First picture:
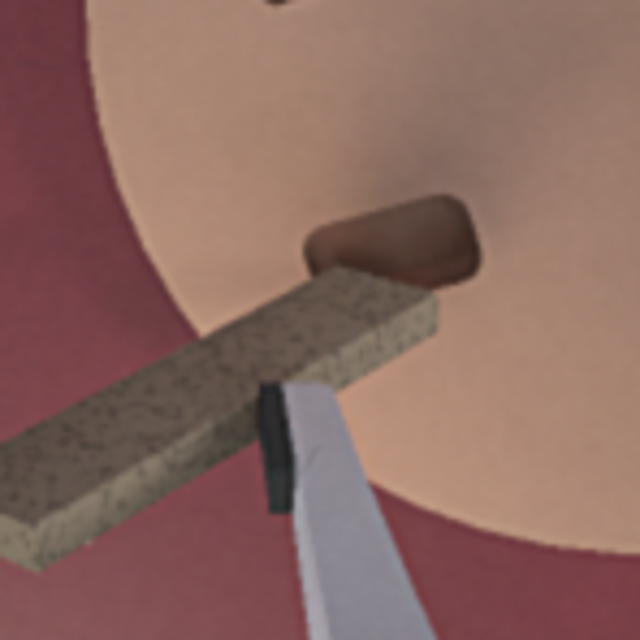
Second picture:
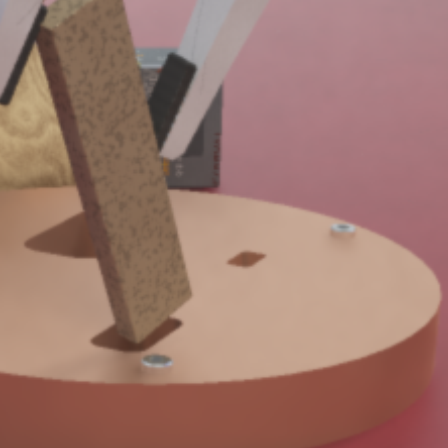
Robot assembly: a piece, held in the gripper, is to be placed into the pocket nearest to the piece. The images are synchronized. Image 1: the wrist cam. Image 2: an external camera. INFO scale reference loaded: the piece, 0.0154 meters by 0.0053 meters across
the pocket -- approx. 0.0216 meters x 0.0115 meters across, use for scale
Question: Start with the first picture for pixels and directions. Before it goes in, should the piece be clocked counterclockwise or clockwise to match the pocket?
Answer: counterclockwise
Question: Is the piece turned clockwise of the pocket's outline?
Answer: Yes.
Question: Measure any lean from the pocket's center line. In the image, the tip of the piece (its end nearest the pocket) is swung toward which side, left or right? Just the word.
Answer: right
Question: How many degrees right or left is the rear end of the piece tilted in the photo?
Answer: 24° left.
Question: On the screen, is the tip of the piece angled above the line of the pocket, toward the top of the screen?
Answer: Yes
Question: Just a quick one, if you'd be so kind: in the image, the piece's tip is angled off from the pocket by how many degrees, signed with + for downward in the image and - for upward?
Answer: -7°
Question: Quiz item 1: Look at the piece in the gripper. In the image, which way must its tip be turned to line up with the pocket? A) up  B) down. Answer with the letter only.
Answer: B
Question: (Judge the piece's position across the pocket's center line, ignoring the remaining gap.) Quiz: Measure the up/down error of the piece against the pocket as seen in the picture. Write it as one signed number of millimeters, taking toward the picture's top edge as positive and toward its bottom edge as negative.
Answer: -4 mm
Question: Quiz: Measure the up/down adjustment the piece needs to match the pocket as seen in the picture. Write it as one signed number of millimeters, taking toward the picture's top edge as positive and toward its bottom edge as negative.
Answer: +4 mm
